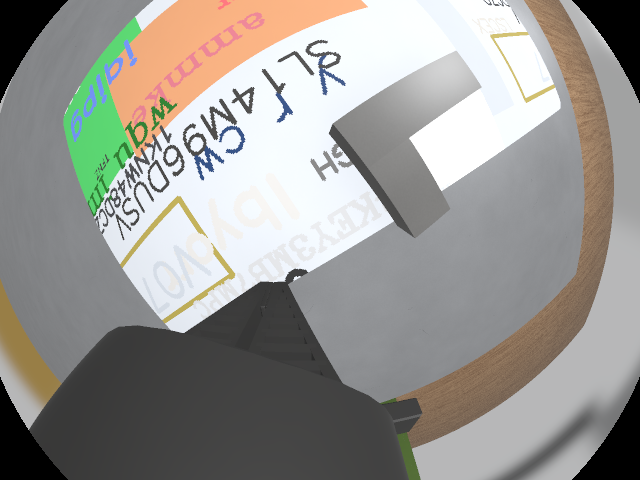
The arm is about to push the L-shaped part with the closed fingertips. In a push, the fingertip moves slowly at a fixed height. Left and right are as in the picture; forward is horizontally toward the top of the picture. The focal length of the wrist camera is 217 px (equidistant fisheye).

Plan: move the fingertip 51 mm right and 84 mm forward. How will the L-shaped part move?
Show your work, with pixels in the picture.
The push goes from (274, 290) to (383, 115).
In the picture, it goes mostly up.
The center of mass is at (409, 129).
The push's line passes left of the center of mass.
Pushing up, left of the center of mass, turns it clockwise.
Answer: It slides, and turns clockwise by about 20° (seen from above).

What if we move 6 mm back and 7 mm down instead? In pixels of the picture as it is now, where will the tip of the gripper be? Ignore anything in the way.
(277, 293)

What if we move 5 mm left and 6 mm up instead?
(261, 296)

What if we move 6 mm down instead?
(276, 284)
